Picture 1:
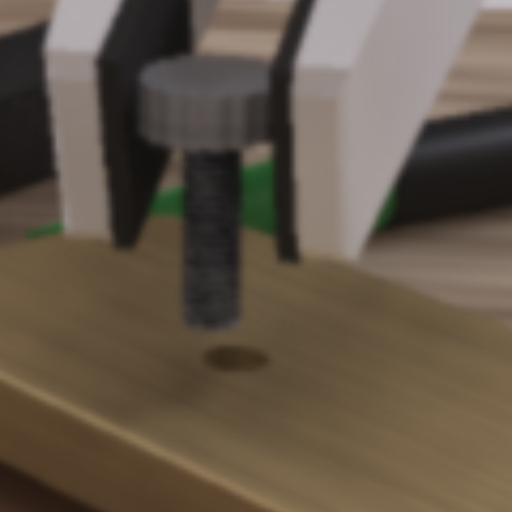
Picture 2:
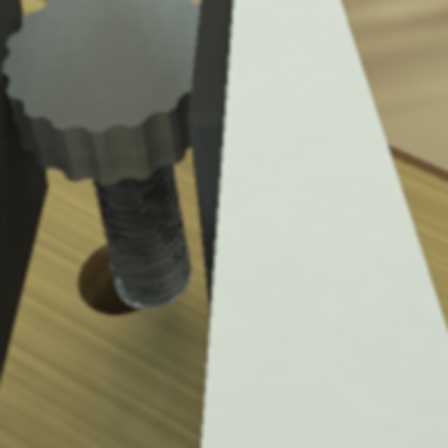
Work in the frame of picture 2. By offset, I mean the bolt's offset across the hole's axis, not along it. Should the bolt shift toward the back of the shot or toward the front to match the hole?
Toward the back
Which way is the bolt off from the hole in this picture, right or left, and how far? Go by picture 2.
Right, 1.9 mm
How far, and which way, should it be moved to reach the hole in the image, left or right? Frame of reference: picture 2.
1.9 mm left
